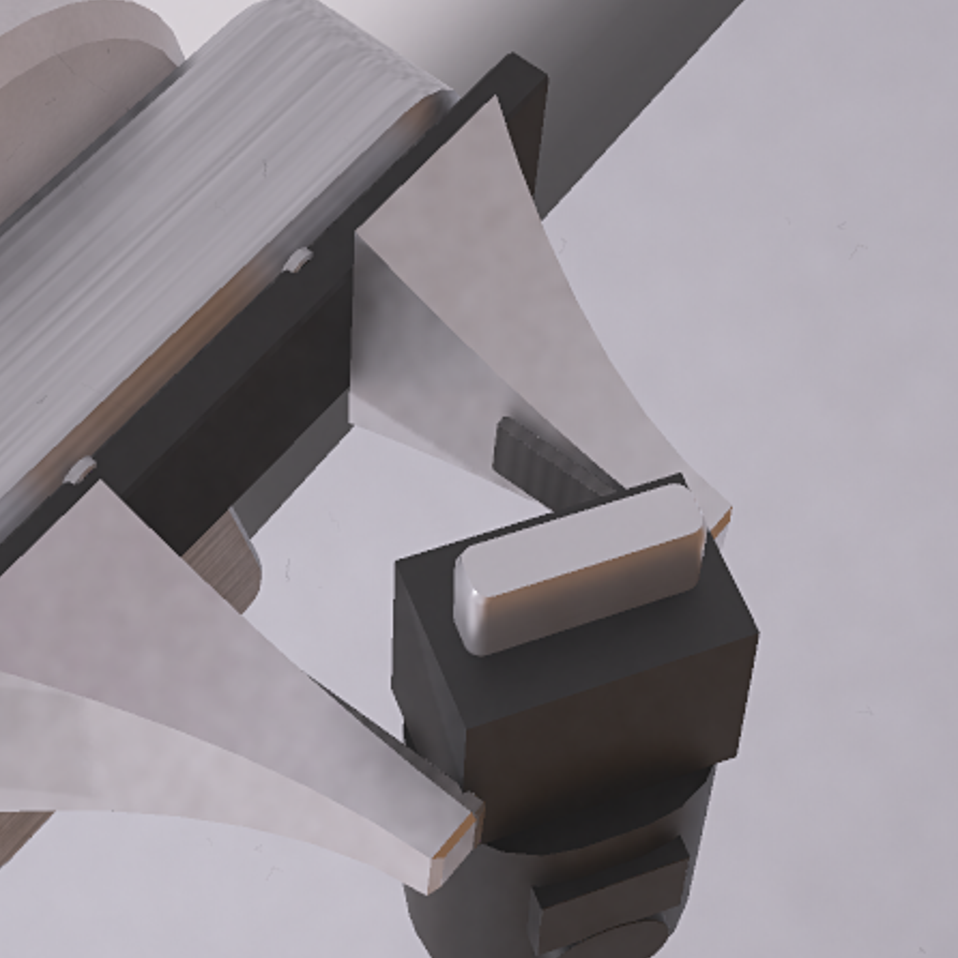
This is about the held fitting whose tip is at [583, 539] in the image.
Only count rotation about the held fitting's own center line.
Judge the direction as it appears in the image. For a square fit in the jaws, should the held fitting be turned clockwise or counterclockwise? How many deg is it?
counterclockwise, 32°
